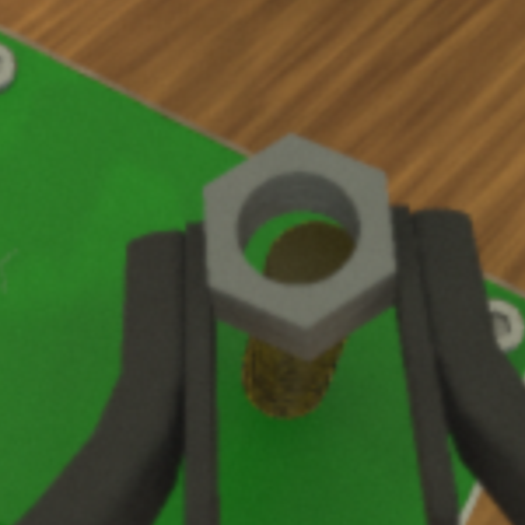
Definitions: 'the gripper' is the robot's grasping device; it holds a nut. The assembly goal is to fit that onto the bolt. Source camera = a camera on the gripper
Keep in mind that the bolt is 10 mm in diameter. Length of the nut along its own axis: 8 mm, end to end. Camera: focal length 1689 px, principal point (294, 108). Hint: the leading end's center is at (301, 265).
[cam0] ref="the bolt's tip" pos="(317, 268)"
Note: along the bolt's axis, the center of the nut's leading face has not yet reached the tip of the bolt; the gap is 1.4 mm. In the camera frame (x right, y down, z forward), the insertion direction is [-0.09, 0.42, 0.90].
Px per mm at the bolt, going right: 10.9
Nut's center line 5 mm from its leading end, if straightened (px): (306, 246)
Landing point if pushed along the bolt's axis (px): (299, 270)
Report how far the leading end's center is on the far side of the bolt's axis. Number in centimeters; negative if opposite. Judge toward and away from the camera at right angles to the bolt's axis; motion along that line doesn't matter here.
-0.1
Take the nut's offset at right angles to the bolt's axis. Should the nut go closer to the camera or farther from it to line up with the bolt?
Farther
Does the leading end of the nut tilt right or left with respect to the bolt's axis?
Right
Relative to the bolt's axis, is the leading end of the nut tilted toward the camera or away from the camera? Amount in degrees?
Toward, 1 deg
